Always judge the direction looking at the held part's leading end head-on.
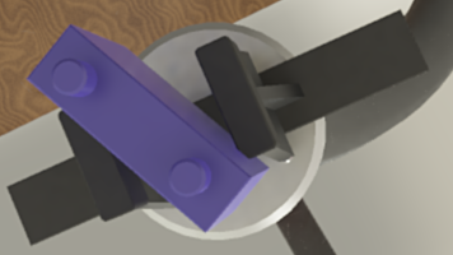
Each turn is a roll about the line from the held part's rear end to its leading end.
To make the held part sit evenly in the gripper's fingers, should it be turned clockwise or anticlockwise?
clockwise
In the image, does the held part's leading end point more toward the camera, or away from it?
toward
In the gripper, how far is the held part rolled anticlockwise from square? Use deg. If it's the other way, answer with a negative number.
26.3
